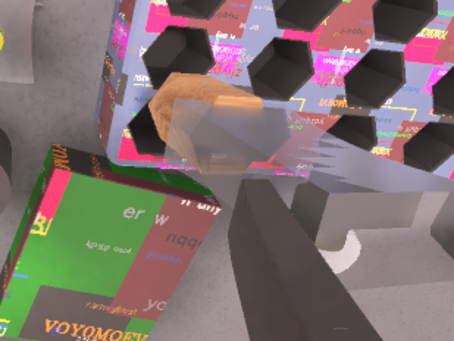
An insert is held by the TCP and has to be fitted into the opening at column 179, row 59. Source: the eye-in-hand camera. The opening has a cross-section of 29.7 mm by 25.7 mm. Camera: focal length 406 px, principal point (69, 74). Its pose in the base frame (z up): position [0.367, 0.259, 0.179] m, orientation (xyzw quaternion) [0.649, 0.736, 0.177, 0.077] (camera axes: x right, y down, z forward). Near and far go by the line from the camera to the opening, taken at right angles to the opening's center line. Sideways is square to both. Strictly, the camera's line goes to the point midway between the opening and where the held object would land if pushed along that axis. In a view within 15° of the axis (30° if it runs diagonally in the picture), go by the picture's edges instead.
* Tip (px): (181, 105)
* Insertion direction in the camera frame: [-0.12, -0.36, 0.93]
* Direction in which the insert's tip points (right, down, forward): [-0.24, -0.24, 0.94]
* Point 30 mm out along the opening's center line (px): (212, 89)
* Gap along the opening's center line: 14 mm
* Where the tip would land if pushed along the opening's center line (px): (169, 90)
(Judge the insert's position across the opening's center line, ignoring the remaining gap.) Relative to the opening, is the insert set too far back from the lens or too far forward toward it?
Too far back from the lens, 7 mm.
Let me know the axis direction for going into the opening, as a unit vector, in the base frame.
[0.00, 0.00, -1.00]
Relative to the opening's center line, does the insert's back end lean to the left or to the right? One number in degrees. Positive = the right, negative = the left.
10
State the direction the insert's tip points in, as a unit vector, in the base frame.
[0.13, -0.11, -0.99]
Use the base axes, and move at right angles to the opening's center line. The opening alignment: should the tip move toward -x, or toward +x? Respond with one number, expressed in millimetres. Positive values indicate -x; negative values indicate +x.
14
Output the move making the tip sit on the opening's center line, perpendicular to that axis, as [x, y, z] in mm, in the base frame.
[-13.6, 1.0, 0.0]
